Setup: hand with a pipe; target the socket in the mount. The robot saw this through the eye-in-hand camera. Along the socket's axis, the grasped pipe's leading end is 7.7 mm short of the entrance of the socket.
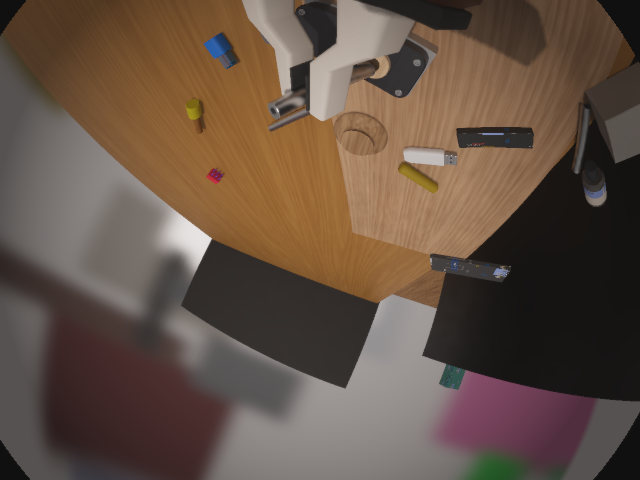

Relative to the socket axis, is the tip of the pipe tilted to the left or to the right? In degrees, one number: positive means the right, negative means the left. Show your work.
Tip at [368, 69]
50 mm back along its center line: [298, 98]
If it were straight, that would be at [329, 112]
The difference has a component of 35.5 px to the left
At about 2.12 px/mm, that's 35.5 / 2.12 = 16.7 mm
Its rear end leans asin(16.7 / 50) = 20° that way, so its tip points to the right
=> 20
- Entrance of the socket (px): [372, 64]
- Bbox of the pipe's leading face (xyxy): [362, 62, 375, 76]
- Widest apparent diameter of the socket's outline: 16 px
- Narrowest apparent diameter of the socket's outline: 13 px
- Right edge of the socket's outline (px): [379, 66]
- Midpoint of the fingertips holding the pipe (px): [311, 100]
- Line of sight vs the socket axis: 29°
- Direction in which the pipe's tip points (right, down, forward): [0.75, -0.62, 0.23]
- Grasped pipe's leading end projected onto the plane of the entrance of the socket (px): [373, 64]
